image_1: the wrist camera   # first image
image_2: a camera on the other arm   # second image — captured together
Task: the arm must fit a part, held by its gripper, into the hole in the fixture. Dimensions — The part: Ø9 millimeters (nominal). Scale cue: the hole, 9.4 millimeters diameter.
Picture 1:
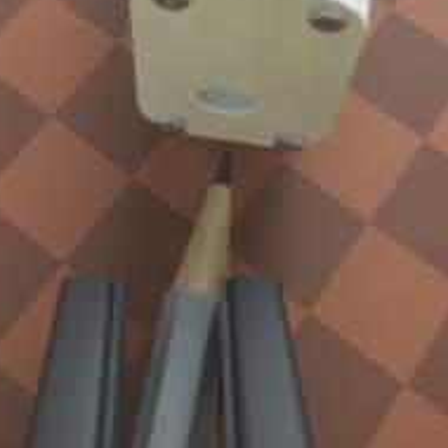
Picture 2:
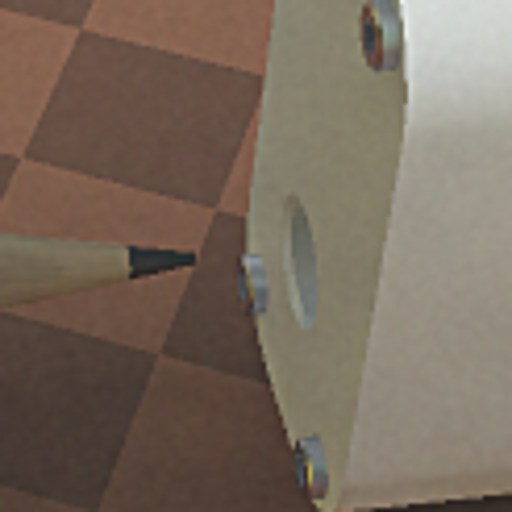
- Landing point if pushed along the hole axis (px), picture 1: (235, 96)
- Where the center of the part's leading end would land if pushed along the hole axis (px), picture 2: (307, 247)
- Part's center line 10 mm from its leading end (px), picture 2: (65, 266)
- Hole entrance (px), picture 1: (225, 102)
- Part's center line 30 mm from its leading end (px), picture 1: (184, 366)
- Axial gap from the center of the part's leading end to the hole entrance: 8.8 mm
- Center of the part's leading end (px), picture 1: (228, 152)
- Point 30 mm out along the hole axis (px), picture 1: (197, 303)
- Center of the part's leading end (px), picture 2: (195, 258)

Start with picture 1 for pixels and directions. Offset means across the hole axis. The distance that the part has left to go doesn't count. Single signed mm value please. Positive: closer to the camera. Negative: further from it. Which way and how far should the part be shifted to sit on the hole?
-3.1

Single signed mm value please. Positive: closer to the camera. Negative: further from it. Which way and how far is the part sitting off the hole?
3.1

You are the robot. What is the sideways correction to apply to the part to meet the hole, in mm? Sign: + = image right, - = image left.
-1.4 mm
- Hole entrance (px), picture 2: (299, 261)

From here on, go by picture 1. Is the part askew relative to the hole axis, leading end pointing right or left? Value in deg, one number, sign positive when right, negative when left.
3.6

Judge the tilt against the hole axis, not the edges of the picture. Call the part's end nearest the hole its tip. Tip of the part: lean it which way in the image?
Left

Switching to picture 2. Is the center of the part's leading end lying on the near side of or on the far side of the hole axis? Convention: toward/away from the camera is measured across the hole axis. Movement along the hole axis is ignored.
Near side

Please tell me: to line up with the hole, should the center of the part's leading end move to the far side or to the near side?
Far side

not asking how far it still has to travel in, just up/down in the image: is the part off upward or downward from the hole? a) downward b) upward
b

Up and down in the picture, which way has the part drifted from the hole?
Up
